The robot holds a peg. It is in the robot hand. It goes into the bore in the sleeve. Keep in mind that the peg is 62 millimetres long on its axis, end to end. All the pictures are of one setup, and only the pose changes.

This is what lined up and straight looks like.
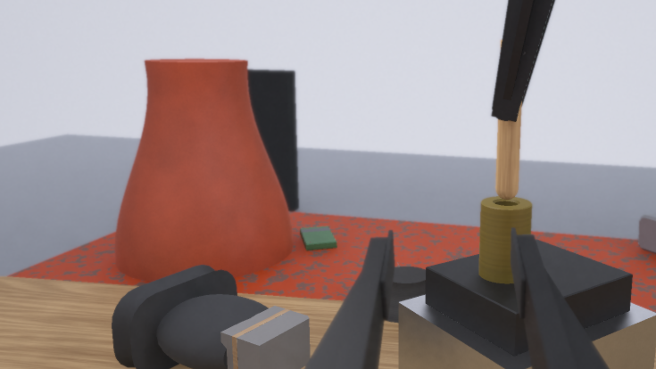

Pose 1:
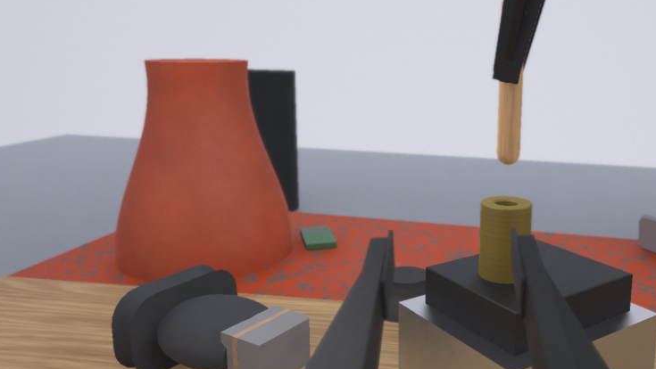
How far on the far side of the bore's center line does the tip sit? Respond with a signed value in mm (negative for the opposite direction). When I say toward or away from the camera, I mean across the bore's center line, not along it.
0

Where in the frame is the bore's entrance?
(506, 202)

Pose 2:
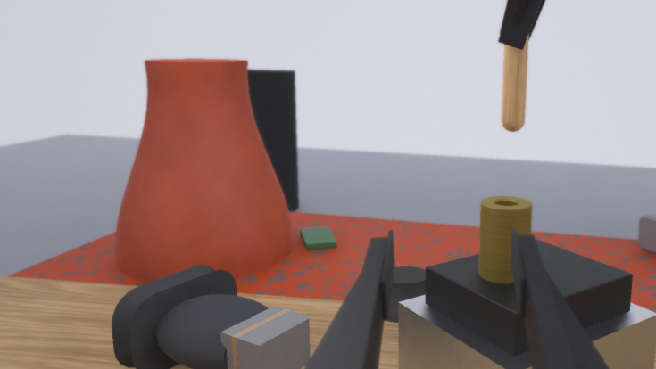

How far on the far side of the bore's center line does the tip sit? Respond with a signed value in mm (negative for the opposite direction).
-4

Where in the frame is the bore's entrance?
(506, 202)

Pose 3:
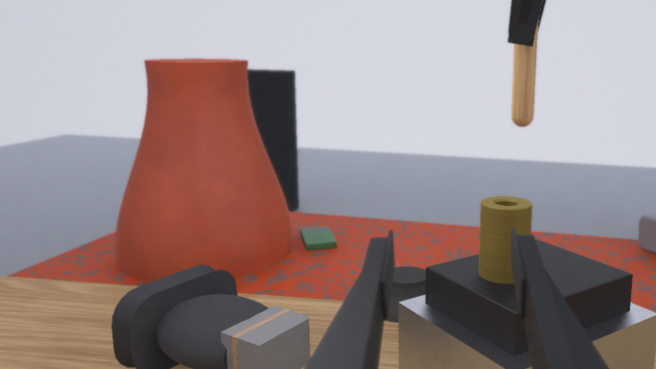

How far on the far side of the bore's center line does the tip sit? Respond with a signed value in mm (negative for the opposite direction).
10

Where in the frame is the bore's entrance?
(506, 202)

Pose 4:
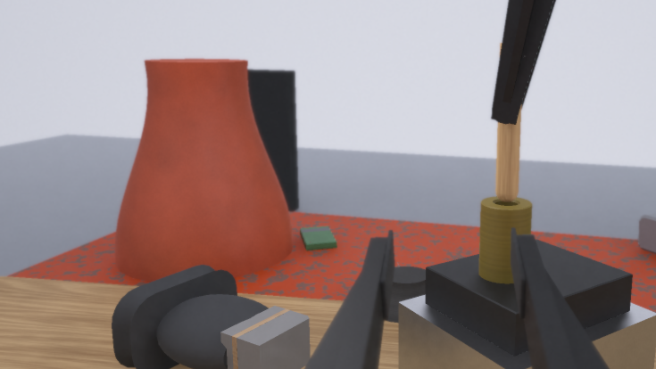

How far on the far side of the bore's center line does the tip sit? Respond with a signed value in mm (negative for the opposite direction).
0

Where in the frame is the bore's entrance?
(506, 202)
